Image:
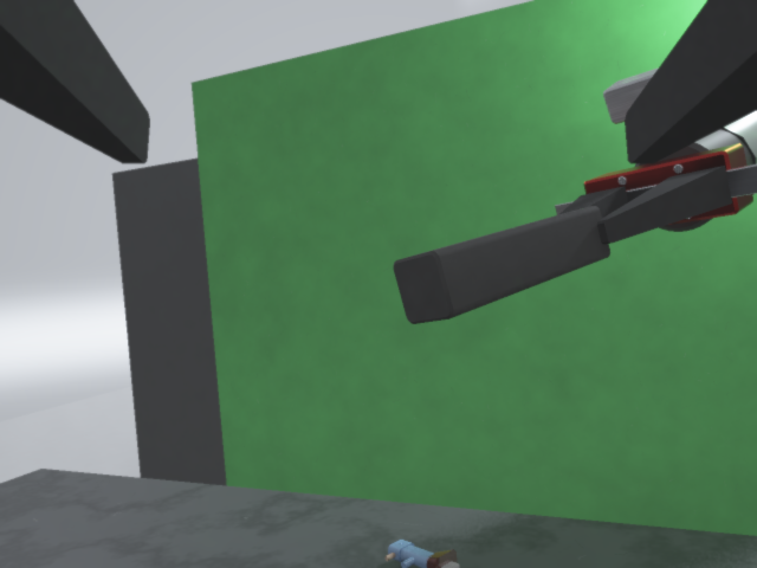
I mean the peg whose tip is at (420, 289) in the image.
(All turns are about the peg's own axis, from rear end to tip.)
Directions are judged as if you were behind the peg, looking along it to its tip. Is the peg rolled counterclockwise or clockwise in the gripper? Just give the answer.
Clockwise

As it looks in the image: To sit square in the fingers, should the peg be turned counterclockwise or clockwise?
Clockwise

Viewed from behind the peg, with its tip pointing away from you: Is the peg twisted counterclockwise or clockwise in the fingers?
Clockwise
